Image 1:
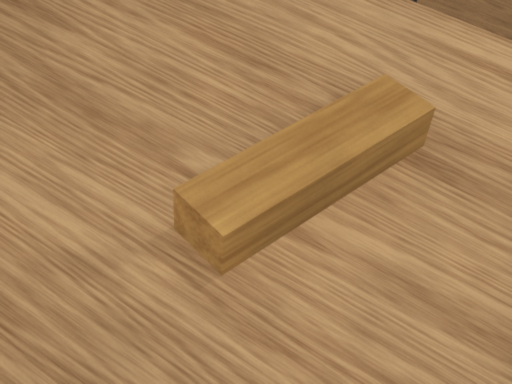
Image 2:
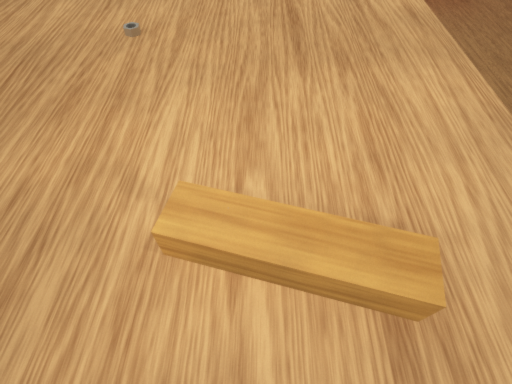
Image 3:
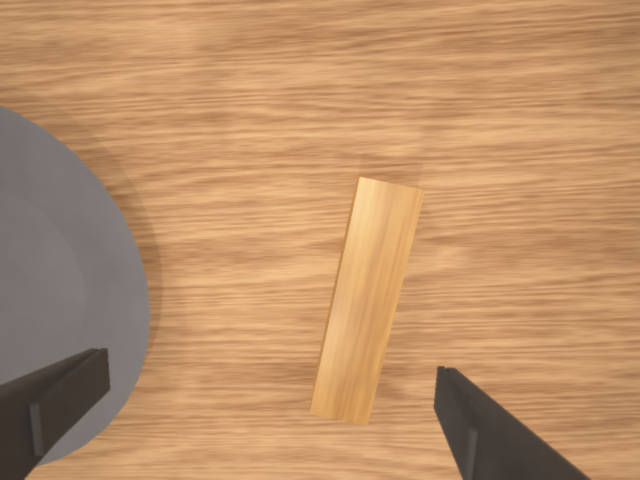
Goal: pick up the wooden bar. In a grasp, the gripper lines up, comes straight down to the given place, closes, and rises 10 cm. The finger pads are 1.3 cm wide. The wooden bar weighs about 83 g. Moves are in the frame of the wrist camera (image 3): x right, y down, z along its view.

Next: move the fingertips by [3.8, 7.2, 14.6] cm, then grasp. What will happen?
A finger catches its edge, and pushes it aside.

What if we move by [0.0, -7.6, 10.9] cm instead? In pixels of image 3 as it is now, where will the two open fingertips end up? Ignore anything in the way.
[213, 172] and [377, 178]

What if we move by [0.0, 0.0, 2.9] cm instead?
[152, 342] and [411, 356]

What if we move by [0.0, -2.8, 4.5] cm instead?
[169, 263] and [401, 274]

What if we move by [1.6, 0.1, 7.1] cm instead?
[224, 321] and [423, 331]

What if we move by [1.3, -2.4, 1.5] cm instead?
[174, 280] and [461, 294]
